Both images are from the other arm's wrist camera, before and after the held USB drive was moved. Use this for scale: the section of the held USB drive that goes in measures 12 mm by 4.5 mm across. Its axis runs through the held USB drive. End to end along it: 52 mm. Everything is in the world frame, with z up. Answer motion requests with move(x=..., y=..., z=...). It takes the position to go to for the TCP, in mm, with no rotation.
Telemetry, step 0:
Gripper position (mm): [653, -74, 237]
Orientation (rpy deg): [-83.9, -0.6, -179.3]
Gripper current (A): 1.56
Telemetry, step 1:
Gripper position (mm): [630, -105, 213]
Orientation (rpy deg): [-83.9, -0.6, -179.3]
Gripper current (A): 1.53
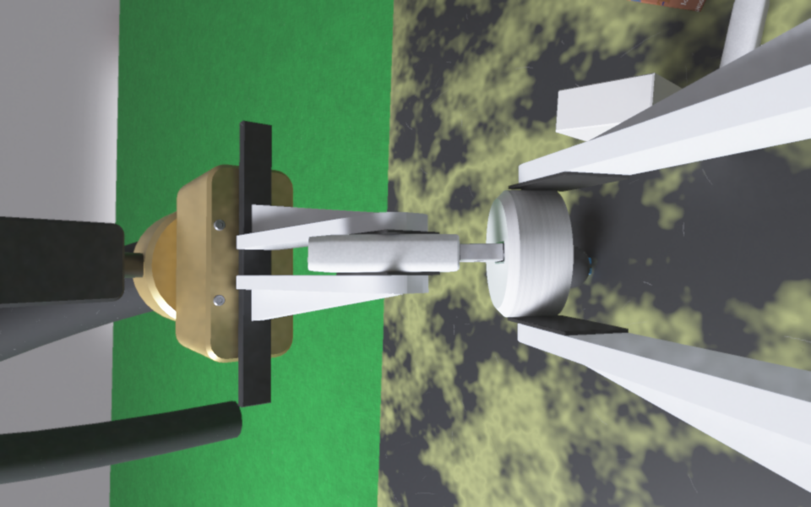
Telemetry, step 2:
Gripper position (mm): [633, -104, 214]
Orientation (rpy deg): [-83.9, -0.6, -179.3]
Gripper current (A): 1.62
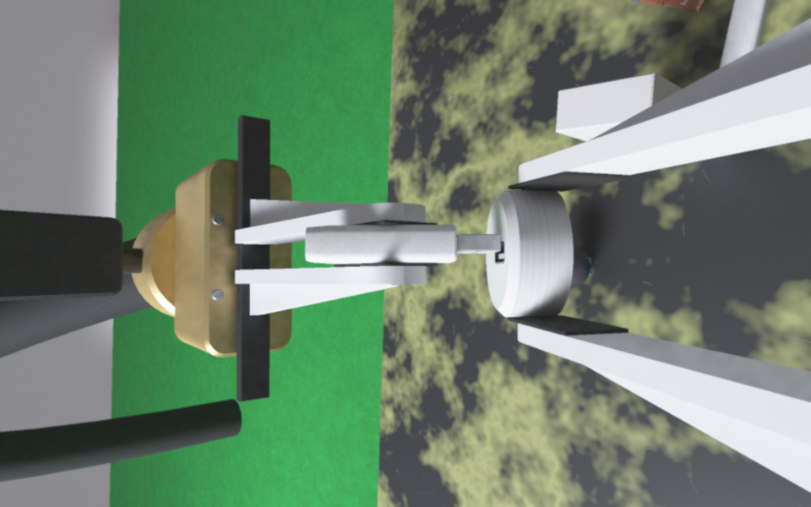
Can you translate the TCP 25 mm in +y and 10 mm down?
move(x=633, y=-79, z=204)
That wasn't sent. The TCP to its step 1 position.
move(x=630, y=-105, z=213)
